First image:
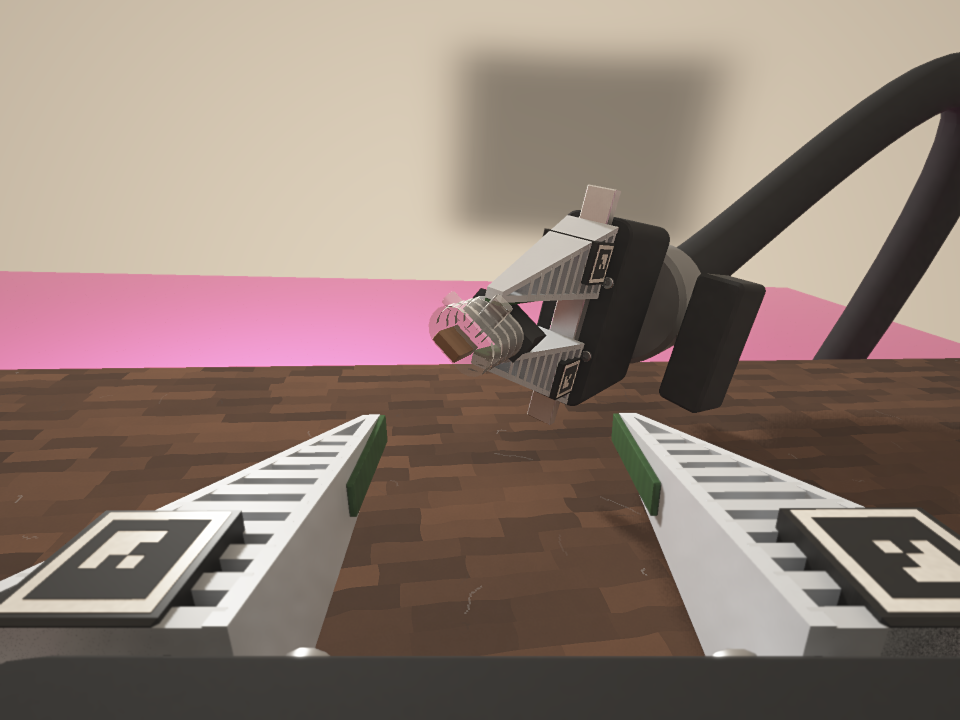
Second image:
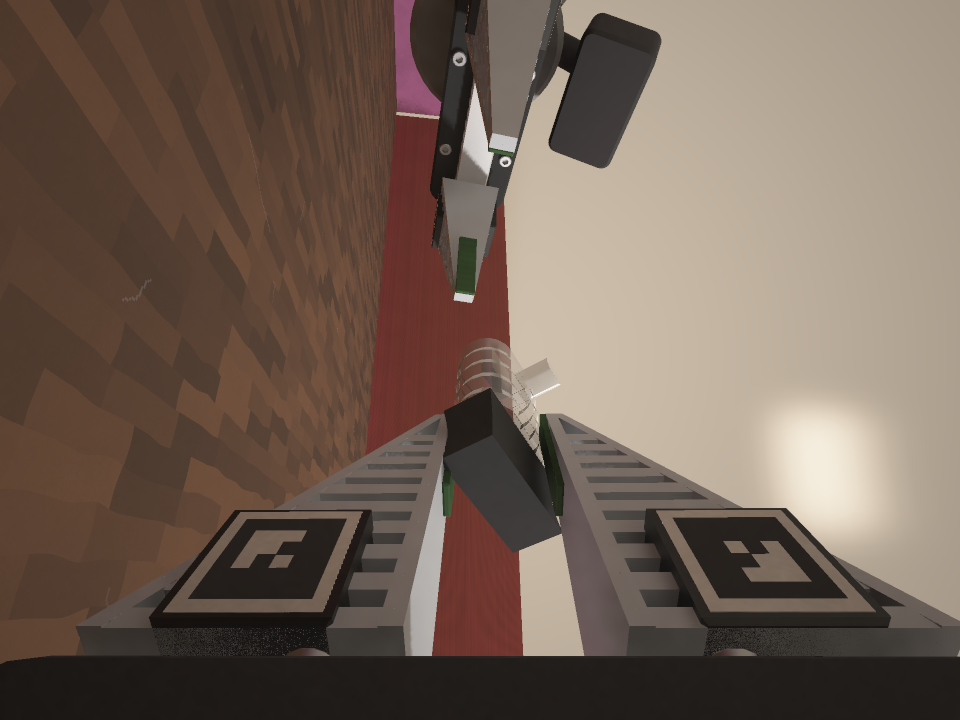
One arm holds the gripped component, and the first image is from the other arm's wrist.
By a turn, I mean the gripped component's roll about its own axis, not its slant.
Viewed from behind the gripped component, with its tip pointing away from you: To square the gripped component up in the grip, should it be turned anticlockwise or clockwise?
Clockwise

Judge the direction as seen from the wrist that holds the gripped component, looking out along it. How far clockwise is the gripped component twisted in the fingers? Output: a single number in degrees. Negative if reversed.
-29.6

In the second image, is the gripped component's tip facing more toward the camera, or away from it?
Away

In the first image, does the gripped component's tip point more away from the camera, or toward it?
Toward

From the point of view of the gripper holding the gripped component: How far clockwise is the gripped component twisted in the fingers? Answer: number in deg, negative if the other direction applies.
-29.6
